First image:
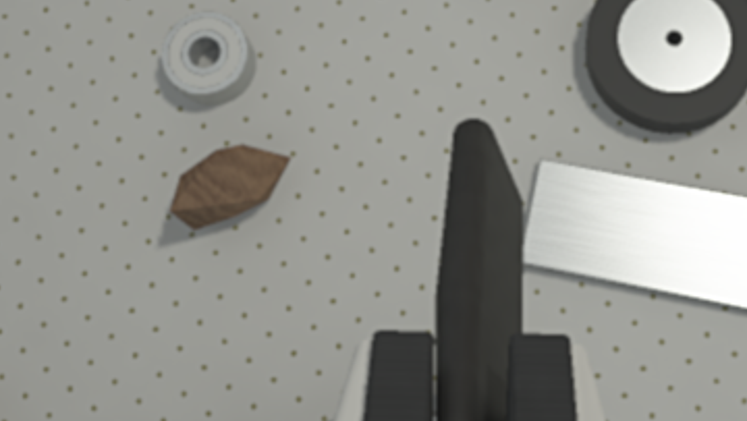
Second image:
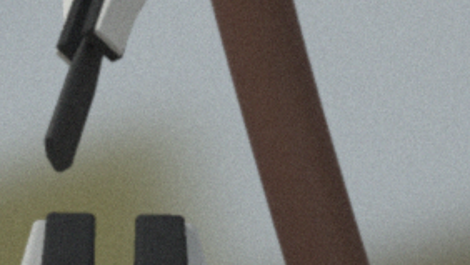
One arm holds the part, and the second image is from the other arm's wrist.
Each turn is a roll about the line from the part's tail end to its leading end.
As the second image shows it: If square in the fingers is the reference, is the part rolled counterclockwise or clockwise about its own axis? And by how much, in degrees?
22° clockwise
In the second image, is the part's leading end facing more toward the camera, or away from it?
toward
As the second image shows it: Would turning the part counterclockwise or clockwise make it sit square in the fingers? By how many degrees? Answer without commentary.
22° counterclockwise
